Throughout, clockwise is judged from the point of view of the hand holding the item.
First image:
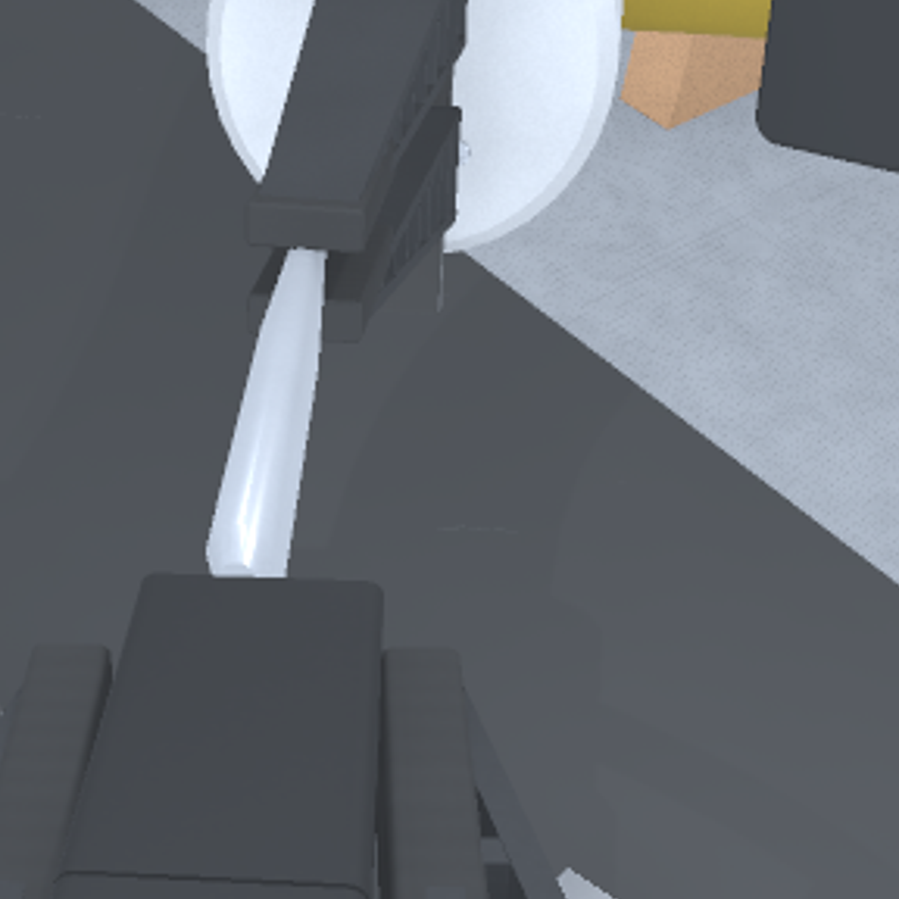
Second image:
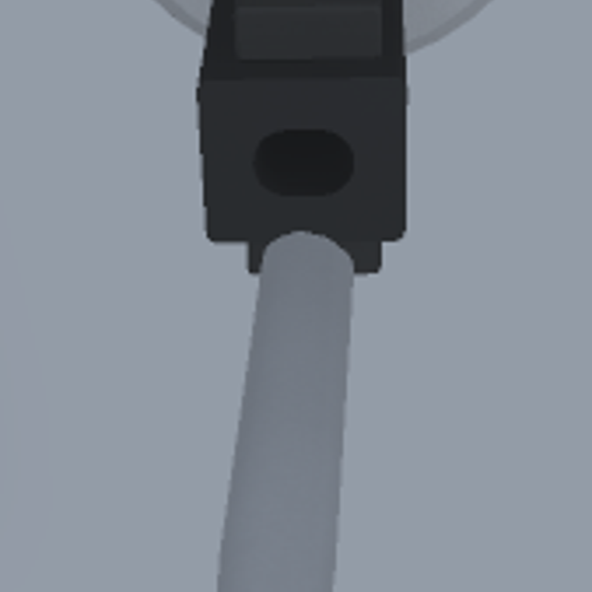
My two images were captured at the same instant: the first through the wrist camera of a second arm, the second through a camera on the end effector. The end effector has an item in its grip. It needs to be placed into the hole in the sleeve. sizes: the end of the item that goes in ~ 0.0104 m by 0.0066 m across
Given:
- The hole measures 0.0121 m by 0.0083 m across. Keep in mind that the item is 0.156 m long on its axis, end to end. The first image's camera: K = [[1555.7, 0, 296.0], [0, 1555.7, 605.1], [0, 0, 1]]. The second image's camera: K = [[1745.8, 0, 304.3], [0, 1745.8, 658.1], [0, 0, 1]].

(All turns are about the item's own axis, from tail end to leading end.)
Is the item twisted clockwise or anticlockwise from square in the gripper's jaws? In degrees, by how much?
clockwise, 14 degrees
